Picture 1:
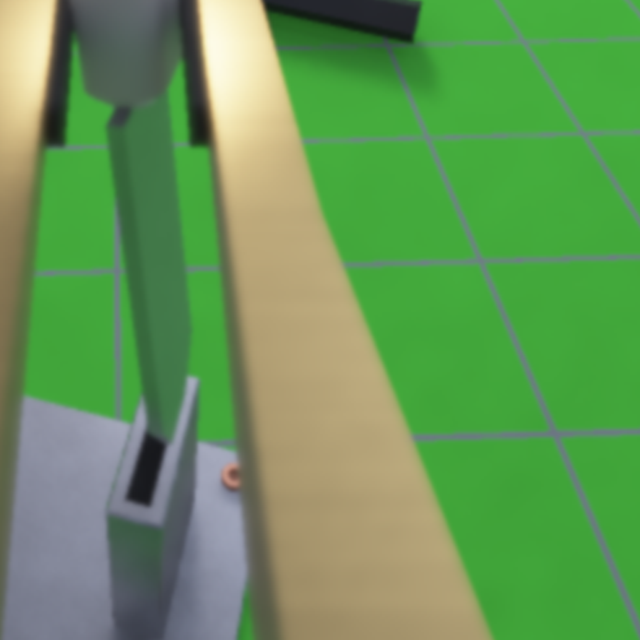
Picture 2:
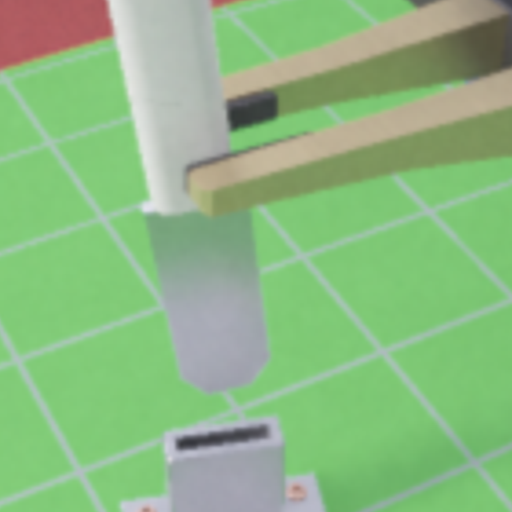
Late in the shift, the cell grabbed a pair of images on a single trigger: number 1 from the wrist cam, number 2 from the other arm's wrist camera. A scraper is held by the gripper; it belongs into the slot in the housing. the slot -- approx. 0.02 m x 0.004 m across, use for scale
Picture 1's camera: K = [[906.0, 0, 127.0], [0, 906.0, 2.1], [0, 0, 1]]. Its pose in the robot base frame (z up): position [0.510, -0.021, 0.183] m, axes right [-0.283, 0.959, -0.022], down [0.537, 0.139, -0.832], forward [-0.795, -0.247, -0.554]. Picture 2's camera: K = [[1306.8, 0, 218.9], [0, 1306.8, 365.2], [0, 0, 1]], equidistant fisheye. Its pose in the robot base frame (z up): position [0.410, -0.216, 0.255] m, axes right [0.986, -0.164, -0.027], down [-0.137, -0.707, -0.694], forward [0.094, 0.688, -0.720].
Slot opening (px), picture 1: x=155, y=440
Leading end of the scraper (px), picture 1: x=175, y=417
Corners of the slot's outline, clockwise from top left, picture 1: x=159, y=380, x=183, y=386, x=150, y=507, x=124, y=500
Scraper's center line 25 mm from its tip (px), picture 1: x=160, y=285
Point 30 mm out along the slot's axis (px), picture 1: x=154, y=314
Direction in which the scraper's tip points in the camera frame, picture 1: [0.10, 0.89, 0.44]
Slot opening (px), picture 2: x=223, y=437
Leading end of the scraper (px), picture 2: x=229, y=387
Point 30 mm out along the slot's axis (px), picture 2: x=219, y=334
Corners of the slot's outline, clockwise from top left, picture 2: x=174, y=437, x=269, y=423, x=272, y=437, x=176, y=451
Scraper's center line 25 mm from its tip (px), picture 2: x=215, y=311
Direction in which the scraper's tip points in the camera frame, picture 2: [0.11, 0.59, 0.80]
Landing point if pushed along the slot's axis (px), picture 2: x=230, y=423
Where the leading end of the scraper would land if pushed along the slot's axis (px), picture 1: x=175, y=459
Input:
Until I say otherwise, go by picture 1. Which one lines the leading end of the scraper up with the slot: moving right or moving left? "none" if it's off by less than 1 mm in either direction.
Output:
Left
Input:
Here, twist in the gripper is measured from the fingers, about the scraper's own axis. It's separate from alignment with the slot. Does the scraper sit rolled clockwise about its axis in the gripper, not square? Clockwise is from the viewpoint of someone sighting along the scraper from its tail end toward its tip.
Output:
Yes
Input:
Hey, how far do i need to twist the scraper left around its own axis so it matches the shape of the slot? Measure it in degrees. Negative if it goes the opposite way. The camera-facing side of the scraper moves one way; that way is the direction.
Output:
1.3
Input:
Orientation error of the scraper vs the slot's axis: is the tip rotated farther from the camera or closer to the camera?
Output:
Closer
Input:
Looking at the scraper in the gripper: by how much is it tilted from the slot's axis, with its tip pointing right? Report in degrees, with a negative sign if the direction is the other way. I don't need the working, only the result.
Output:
5.1
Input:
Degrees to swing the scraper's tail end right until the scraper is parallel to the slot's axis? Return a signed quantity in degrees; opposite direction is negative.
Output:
5.1
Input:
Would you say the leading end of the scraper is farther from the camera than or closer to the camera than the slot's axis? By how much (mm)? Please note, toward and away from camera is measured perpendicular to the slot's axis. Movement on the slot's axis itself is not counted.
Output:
2.9 mm closer
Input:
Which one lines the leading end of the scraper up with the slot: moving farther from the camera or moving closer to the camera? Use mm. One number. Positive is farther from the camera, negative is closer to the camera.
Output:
2.9
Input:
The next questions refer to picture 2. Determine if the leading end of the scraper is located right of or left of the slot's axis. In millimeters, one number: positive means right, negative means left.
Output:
1.5
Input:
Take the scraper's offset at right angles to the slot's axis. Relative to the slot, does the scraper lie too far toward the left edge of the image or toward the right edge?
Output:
It lies too far toward the right edge.
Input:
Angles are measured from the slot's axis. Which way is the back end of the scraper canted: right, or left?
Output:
It's canted left.
